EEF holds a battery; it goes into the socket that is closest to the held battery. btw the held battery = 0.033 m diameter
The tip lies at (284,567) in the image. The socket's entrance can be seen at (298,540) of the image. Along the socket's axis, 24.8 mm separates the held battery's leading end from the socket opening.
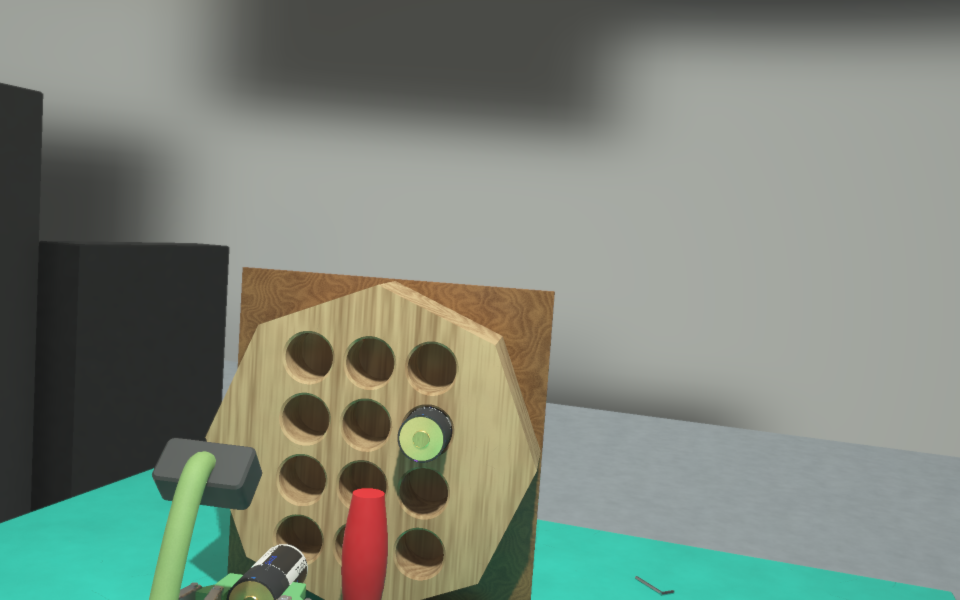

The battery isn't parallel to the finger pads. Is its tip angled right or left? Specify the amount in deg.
0 degrees
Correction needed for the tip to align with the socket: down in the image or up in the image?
Up
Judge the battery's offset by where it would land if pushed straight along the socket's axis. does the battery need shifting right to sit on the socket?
yes
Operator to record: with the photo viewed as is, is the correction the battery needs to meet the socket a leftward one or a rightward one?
Rightward
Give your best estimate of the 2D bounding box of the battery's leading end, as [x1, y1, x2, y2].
[262, 544, 308, 590]
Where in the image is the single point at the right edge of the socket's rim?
(321,541)
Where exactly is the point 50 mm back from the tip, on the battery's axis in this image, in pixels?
(258,597)
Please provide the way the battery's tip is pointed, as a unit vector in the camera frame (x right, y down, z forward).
[0.12, -0.07, 0.99]
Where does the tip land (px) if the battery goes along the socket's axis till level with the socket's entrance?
(296,554)
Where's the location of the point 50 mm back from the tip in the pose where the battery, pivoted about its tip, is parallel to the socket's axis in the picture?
(258,597)
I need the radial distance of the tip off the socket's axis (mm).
11 mm
